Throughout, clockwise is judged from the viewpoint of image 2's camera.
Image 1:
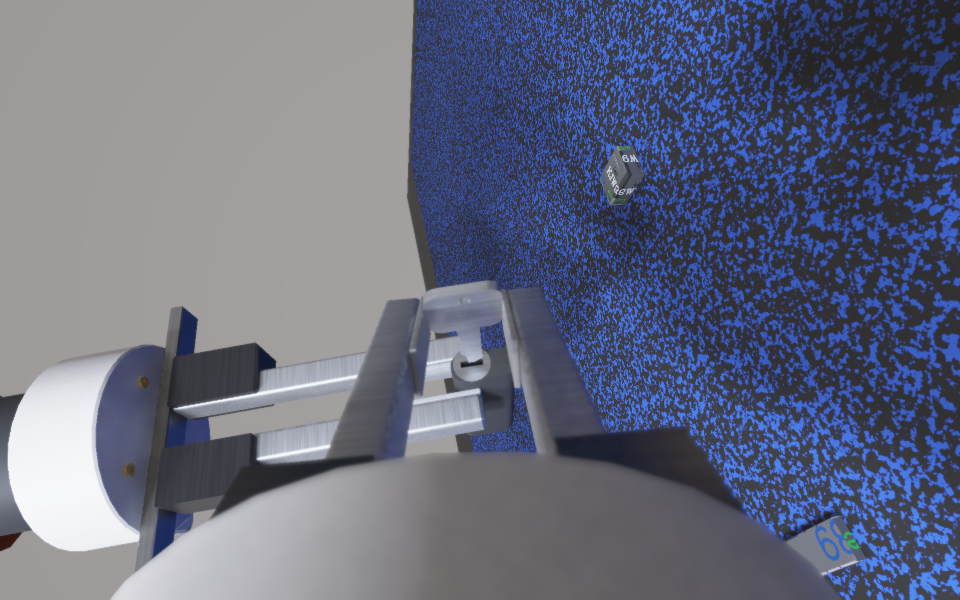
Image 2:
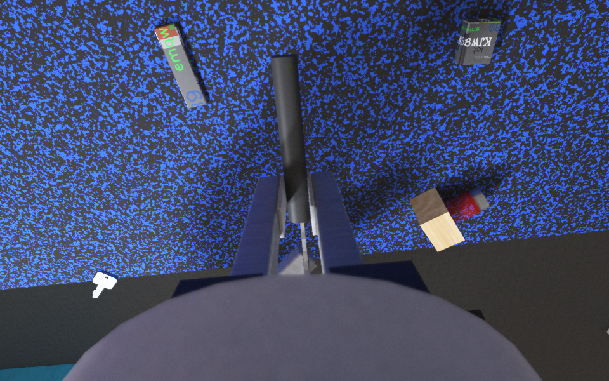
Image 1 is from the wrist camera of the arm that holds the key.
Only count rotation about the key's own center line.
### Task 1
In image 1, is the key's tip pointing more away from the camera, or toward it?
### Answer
away

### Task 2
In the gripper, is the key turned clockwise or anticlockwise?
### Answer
clockwise
